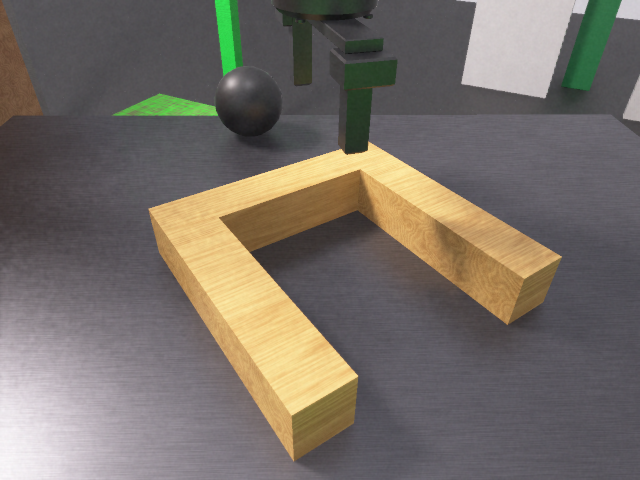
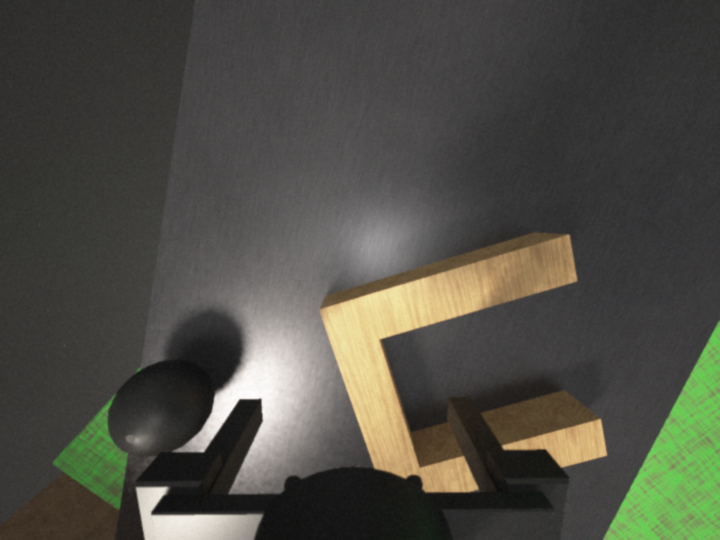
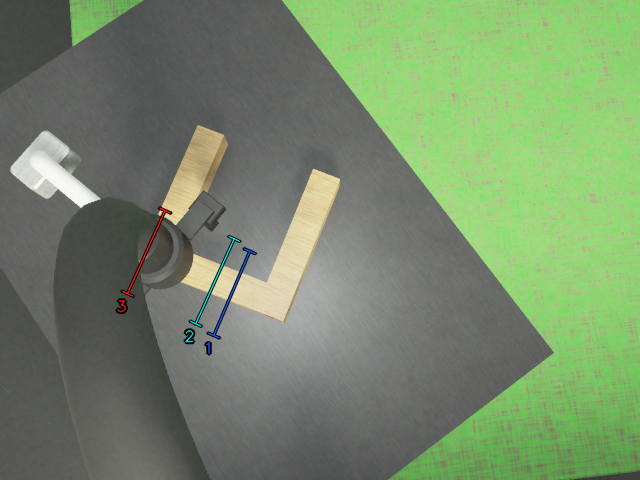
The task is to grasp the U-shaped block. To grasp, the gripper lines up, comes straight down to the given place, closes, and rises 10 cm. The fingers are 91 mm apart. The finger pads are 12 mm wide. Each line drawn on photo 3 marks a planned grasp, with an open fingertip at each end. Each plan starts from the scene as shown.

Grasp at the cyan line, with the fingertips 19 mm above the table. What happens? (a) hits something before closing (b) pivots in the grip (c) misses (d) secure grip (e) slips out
d

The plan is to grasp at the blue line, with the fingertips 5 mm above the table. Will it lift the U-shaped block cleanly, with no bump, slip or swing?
Yes.
